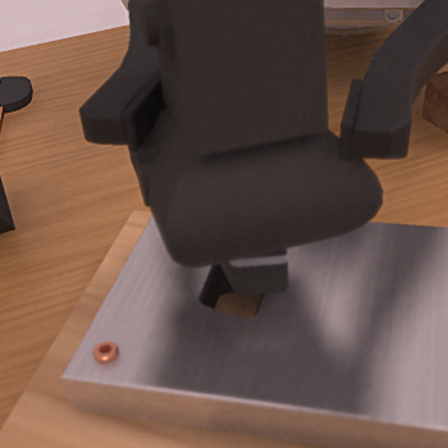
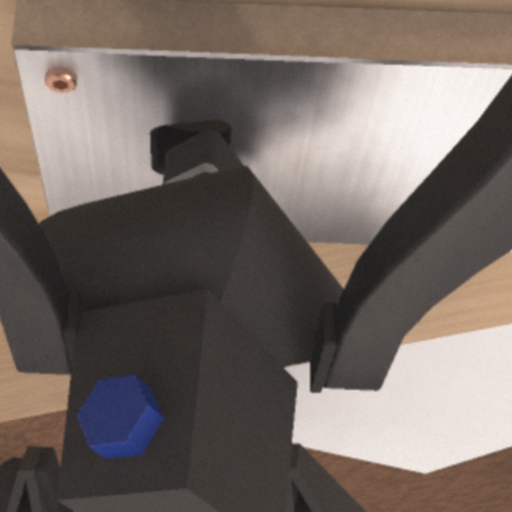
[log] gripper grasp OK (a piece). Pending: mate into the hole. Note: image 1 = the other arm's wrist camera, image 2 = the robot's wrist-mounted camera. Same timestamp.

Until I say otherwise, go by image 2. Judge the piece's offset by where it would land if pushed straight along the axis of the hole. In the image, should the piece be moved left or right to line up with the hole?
Left
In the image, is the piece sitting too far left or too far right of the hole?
Right
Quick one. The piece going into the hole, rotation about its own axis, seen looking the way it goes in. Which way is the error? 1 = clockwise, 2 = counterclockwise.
2
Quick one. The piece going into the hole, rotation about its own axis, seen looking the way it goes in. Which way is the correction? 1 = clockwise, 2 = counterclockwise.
1
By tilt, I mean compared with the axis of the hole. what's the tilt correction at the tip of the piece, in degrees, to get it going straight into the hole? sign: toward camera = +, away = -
+5°
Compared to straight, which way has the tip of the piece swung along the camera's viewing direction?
Away from the camera
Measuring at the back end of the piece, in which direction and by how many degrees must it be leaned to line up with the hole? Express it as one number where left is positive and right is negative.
-3°
